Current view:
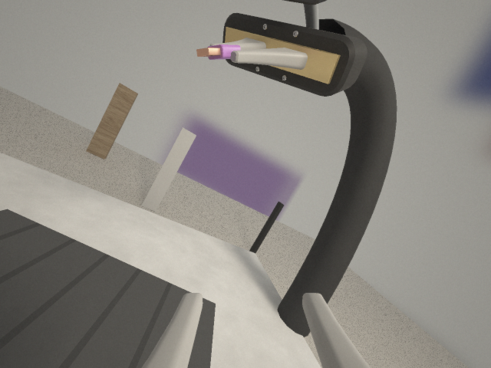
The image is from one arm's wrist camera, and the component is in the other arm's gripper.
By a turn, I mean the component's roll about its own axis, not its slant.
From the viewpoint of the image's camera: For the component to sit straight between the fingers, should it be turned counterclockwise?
no

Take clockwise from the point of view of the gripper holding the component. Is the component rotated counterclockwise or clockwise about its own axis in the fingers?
clockwise

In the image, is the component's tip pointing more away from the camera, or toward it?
toward
